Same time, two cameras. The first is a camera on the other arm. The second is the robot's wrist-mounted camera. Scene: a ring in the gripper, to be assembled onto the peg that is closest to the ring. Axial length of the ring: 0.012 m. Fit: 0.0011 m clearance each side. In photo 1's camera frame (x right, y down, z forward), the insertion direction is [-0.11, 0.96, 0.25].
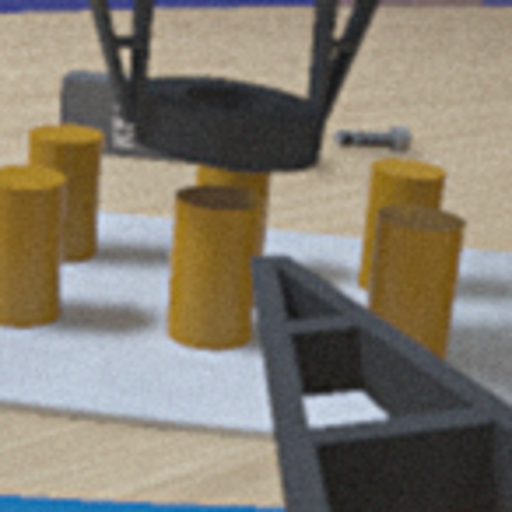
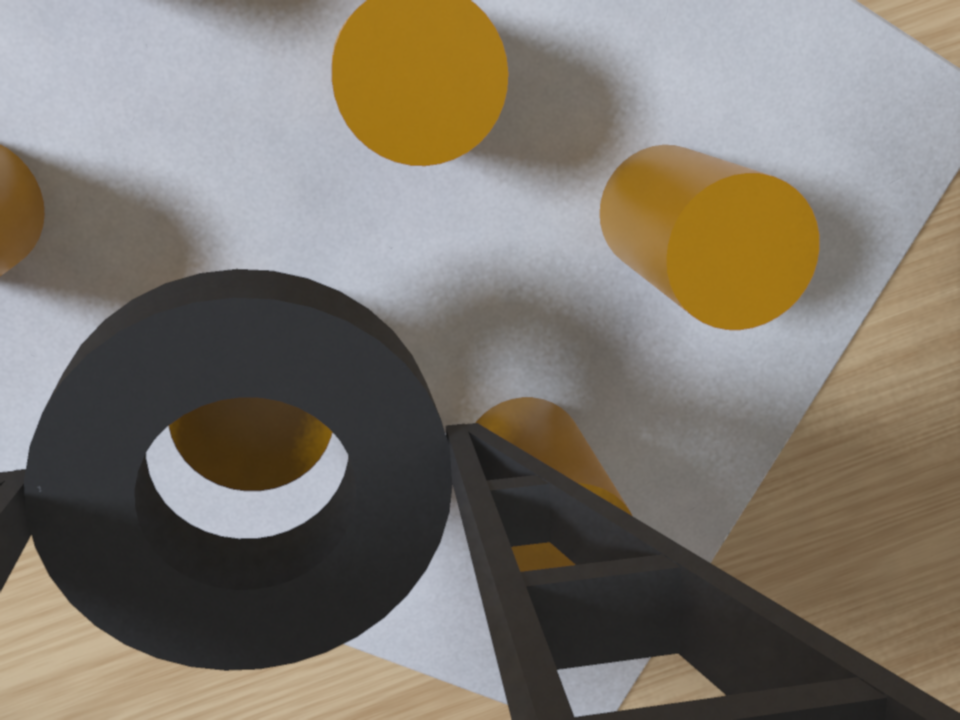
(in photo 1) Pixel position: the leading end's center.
(225, 144)
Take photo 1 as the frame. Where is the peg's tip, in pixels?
(219, 197)
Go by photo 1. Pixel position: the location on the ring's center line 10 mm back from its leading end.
(231, 107)
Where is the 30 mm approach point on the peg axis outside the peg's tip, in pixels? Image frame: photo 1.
(229, 84)
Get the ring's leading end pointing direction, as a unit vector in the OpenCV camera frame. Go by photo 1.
[-0.18, 0.95, 0.26]
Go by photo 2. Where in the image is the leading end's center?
(249, 451)
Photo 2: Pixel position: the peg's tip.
(251, 417)
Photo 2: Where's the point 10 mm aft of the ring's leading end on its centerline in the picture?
(248, 487)
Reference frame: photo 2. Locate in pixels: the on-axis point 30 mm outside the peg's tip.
(232, 510)
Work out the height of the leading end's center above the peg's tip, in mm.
14
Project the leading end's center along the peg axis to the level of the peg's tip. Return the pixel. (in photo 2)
(257, 413)
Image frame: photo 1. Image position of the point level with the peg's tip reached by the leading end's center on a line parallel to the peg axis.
(221, 196)
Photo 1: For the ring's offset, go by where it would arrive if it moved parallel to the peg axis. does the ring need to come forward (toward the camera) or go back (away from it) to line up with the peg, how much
forward, 1 mm
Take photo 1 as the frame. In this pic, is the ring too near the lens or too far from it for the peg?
Too far
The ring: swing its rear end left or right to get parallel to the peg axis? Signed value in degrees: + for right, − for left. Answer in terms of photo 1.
-4
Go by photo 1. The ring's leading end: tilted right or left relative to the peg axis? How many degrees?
4 deg left
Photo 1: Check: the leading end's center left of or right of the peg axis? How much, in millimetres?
0 mm
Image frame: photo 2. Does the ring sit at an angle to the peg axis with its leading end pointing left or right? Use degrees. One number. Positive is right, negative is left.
-4
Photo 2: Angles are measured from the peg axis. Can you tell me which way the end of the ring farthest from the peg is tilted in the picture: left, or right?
Right
